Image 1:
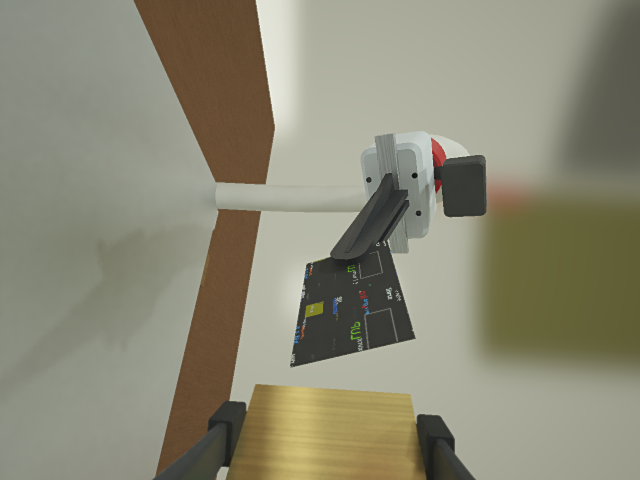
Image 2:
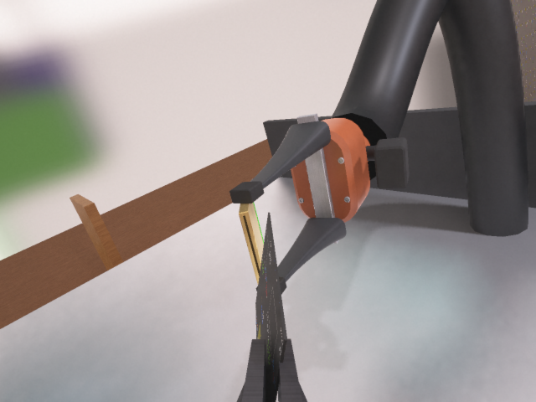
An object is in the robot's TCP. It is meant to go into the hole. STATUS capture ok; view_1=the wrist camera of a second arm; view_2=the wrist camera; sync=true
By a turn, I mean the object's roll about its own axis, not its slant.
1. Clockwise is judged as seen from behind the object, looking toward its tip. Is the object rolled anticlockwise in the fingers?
no
